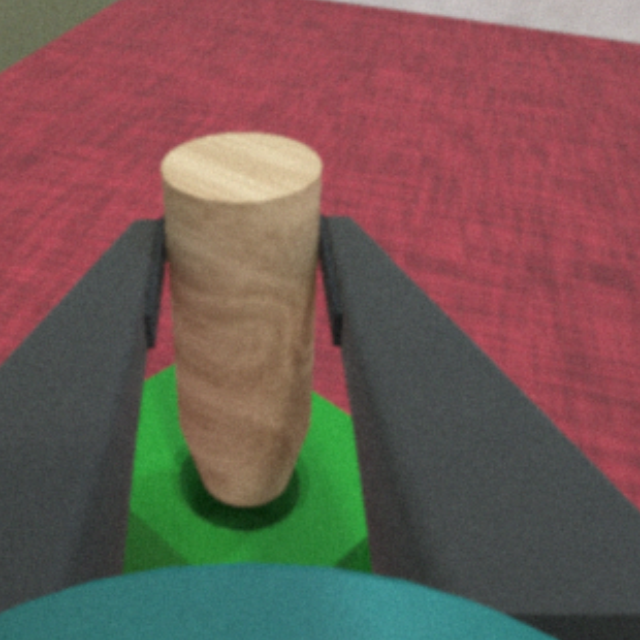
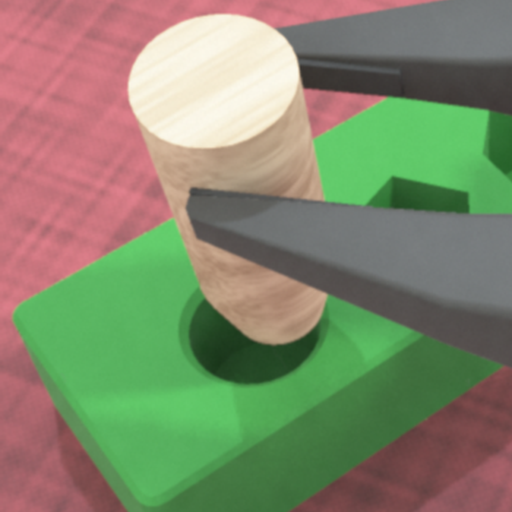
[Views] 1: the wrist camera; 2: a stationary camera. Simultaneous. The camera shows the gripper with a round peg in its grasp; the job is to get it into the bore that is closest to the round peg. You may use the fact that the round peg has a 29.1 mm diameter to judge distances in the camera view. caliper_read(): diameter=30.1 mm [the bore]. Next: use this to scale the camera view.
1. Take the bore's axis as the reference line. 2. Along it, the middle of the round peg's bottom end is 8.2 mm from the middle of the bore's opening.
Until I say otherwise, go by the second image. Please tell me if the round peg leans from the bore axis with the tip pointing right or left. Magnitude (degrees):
Right, 2.2 deg
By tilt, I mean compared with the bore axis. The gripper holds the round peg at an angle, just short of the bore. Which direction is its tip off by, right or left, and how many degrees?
Right, 2.2 degrees
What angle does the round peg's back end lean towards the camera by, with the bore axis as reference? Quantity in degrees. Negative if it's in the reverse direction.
+5.0
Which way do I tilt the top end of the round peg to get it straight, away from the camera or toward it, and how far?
Away from the camera, 5.0 degrees
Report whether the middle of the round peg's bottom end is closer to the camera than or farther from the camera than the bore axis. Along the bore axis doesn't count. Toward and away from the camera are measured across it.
Closer
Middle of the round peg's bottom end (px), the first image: (245, 471)
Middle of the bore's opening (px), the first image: (240, 474)
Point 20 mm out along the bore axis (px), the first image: (247, 413)
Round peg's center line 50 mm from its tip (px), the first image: (243, 293)
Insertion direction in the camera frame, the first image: [-0.07, 0.85, 0.52]
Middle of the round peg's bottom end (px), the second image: (278, 303)
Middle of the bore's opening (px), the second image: (253, 322)
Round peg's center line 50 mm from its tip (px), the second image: (240, 174)
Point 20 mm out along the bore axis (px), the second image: (241, 270)
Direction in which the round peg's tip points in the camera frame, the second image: [0.02, 0.52, 0.86]
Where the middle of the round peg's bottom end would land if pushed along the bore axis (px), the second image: (282, 324)
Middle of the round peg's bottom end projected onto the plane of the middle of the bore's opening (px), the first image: (242, 495)
